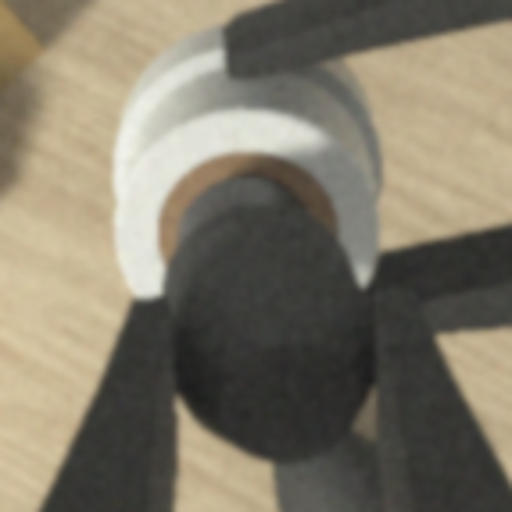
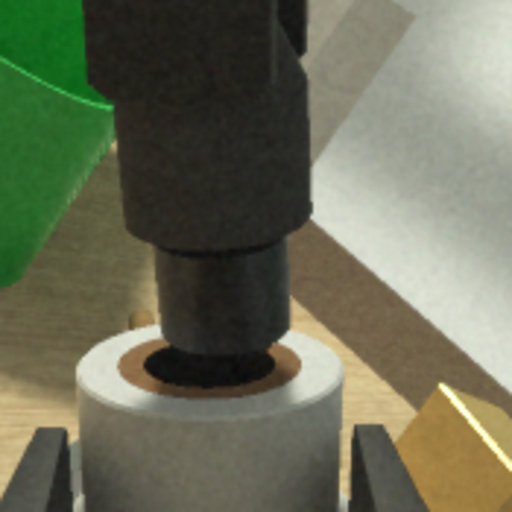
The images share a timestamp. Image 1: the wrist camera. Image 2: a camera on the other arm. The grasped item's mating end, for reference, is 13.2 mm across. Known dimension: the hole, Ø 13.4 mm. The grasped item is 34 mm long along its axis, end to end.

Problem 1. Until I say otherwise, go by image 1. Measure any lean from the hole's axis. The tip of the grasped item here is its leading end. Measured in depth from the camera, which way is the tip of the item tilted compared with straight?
Toward the camera
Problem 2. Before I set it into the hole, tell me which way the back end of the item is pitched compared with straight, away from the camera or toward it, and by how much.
Away from the camera by 2°
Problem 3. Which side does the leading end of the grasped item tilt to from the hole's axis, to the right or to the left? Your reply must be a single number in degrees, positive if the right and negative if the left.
-7
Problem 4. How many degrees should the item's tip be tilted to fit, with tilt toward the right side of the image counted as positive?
7°
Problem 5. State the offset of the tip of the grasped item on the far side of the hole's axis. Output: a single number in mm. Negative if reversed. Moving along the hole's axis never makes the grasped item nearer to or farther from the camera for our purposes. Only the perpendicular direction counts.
-2
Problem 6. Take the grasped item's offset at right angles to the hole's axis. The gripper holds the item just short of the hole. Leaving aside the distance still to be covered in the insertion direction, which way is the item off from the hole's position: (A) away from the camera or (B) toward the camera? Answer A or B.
B
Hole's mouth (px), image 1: (247, 235)
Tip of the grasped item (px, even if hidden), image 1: (239, 229)
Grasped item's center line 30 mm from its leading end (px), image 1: (282, 378)
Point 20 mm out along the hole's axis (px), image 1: (247, 323)
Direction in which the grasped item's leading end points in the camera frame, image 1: [-0.17, -0.53, 0.83]
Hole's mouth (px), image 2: (209, 363)
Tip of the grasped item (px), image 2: (226, 342)
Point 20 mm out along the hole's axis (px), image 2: (208, 170)
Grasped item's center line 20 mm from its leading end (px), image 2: (214, 154)
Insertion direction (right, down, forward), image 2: [0.00, 0.89, 0.46]
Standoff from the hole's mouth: 2 mm
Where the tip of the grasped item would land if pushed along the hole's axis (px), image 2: (227, 362)
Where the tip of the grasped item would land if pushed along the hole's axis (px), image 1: (240, 220)
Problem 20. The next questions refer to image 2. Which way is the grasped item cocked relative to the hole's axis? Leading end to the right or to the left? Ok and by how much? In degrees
Right, 3°
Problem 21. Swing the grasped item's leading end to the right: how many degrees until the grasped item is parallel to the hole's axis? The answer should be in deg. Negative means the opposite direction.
-3
